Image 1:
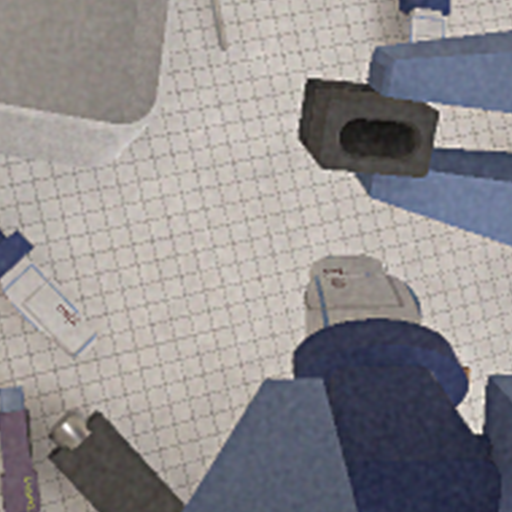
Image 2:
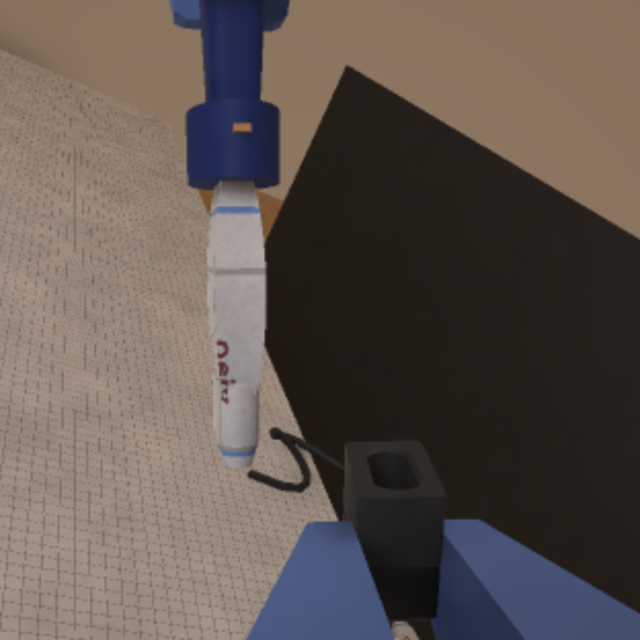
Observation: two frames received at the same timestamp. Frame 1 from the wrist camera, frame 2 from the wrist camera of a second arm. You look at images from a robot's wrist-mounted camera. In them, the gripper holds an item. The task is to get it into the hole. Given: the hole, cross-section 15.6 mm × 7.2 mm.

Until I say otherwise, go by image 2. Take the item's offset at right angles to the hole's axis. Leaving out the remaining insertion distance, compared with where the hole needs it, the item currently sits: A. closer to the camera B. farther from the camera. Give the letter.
B

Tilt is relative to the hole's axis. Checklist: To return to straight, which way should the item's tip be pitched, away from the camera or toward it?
The tip should be pitched 8° away from the camera.

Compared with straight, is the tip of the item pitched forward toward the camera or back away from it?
The tip is pitched forward toward the camera.

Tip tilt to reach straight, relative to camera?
8° away from the camera.

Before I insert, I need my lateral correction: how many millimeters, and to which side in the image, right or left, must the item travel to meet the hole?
26.3 mm, right
